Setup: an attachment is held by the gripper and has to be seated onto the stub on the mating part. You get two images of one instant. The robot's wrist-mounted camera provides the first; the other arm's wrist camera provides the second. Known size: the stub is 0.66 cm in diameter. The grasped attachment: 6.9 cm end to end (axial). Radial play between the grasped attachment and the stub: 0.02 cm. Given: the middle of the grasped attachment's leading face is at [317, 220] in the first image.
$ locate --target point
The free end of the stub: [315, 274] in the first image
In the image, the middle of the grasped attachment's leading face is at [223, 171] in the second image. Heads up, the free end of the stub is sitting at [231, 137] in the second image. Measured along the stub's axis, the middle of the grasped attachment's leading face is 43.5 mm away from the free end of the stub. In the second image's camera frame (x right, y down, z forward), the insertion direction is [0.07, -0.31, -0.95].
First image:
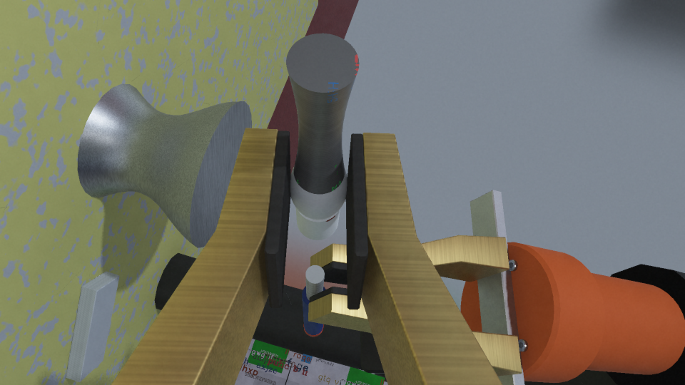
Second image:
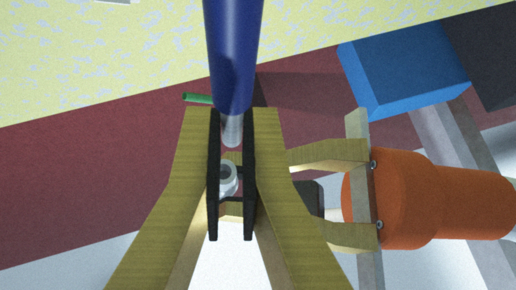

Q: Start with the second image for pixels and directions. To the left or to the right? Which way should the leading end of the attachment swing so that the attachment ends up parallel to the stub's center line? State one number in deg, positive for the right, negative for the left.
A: 0

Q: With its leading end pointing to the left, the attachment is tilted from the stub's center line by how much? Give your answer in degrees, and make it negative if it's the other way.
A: 0

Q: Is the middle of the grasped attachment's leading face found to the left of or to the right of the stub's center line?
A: left

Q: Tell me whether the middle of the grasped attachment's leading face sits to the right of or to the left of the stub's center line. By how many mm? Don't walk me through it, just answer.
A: 3.4 mm left

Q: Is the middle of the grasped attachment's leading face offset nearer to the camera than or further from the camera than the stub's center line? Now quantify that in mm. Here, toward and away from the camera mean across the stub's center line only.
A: 0.1 mm nearer

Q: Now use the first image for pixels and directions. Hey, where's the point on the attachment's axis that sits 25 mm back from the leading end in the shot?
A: [318, 182]

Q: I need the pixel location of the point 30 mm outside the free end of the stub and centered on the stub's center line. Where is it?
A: [315, 247]

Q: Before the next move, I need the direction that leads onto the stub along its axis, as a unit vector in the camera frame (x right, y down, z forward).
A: [-0.06, 0.41, 0.91]

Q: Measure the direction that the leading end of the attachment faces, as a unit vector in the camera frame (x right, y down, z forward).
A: [-0.05, 0.41, 0.91]

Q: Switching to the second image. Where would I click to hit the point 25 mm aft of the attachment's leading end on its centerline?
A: [224, 184]

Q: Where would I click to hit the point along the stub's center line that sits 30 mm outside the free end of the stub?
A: [231, 162]

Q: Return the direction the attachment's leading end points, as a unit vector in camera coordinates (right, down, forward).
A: [0.07, -0.31, -0.95]

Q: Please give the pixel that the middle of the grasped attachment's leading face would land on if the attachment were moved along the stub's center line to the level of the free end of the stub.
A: [221, 138]

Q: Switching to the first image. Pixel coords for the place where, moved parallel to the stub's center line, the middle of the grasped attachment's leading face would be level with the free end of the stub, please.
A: [316, 264]

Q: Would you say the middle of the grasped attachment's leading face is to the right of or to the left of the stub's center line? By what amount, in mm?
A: 0.3 mm right
